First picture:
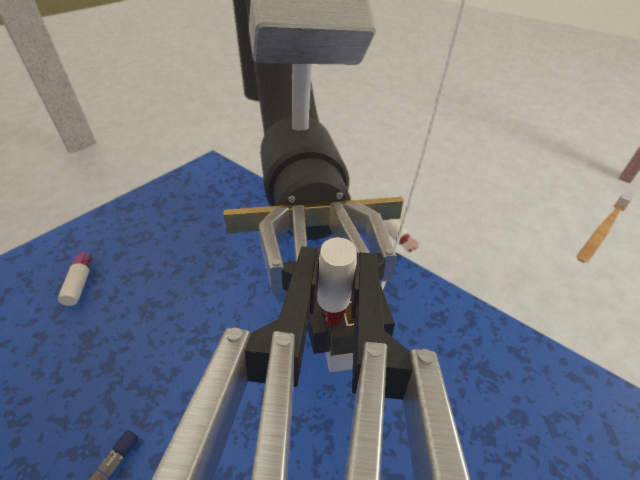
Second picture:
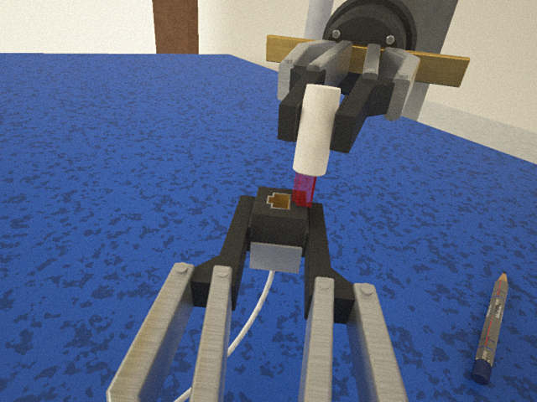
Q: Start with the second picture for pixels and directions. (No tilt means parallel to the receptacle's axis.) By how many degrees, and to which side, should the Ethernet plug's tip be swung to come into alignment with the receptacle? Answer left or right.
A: 2 degrees, right
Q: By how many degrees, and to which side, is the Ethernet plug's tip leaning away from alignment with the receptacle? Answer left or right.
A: 2 degrees, left
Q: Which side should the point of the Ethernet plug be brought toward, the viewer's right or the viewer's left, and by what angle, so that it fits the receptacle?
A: The viewer's right, 2°
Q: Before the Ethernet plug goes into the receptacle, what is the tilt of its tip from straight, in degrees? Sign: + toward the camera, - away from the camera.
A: +8°
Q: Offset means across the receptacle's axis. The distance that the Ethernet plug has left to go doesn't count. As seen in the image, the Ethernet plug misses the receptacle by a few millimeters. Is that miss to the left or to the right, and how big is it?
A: To the right, 10.3 mm
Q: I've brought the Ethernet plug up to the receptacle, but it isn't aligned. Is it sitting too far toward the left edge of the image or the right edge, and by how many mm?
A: The right edge, 10.3 mm
